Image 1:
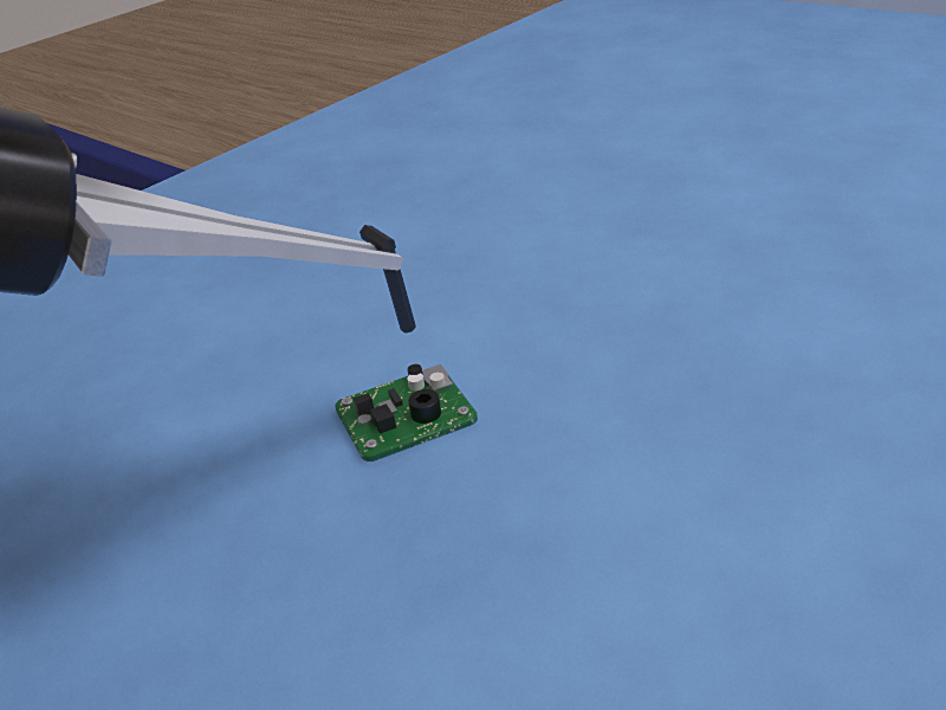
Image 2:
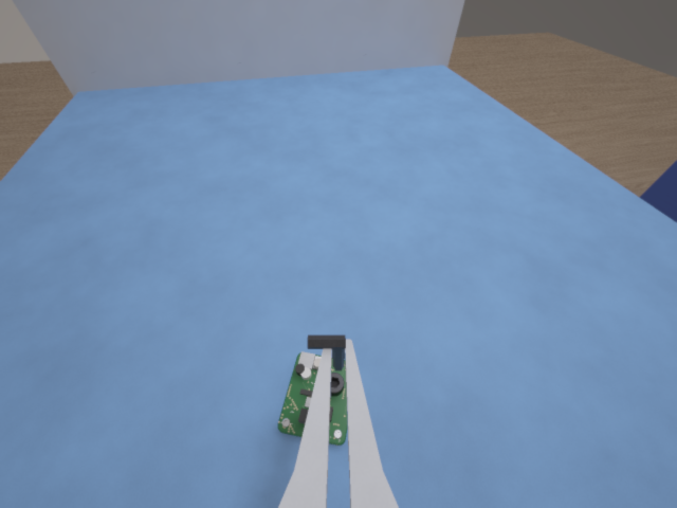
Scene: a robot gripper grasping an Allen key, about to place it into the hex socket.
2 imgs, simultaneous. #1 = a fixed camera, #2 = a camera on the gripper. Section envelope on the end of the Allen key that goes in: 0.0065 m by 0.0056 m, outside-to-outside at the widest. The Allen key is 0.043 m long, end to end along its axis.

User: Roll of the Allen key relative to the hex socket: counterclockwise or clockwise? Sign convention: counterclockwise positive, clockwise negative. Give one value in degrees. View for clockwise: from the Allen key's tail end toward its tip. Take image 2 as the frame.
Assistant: 11
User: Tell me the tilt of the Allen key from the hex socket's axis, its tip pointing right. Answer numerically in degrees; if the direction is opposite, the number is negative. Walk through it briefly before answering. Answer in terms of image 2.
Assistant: Tip at [338, 366]
30 mm back along its center line: [338, 349]
If it were straight, that would be at [339, 344]
The difference has a component of 0.6 px left
At about 2.04 px/mm, that's 0.6 / 2.04 = 0.3 mm
Its tail end leans asin(0.3 / 30) = 1° that way, so its tip points right
Answer: 1
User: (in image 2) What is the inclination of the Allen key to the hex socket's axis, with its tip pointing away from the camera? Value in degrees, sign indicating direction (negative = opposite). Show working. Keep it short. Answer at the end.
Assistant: If it were straight, the Allen key would be seen about 20° from end-on
It's seen about 15° from end-on
Its tail end leans 20 - 15 = 5° towards the camera, so its tip points away from the camera
Answer: 5
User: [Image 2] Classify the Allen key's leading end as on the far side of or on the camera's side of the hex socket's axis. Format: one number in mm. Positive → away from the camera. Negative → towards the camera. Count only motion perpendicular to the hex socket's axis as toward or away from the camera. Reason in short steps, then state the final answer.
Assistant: Image 2: tip at [338, 366], hex socket at [334, 382]
Image 1: tip at [408, 329], hex socket at [423, 397]
Let g be the gap along the axis, d the offset away from image 2's camera, and s the offset to the right in image 2
s ≈ 2.4 mm
In image 2 it looks 8.5 mm out along the axis: 0.29 g + 0.96 d - 0.02 s = 8.5
In image 1 it looks 28.3 mm out along the axis: 0.8 g + 0.26 d - 0.54 s = 28.3
Solving: g = 37.8 mm, d = -2.5 mm
Answer: -2.5
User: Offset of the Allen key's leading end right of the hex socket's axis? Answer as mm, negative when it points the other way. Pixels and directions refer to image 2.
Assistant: 2.4
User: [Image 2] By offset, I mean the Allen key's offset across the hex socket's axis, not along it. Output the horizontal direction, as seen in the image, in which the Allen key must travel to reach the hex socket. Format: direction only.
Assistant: left
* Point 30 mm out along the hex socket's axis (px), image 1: [413, 340]
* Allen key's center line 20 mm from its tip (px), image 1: [397, 288]
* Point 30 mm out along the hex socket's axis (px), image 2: [334, 366]
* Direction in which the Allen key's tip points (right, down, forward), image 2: [0.00, 0.59, 0.81]
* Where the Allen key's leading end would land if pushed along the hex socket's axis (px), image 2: [337, 386]
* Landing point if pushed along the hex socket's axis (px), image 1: [421, 402]
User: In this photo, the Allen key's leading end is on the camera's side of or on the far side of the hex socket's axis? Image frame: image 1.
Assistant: Camera's side
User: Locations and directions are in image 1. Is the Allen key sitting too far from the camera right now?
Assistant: No
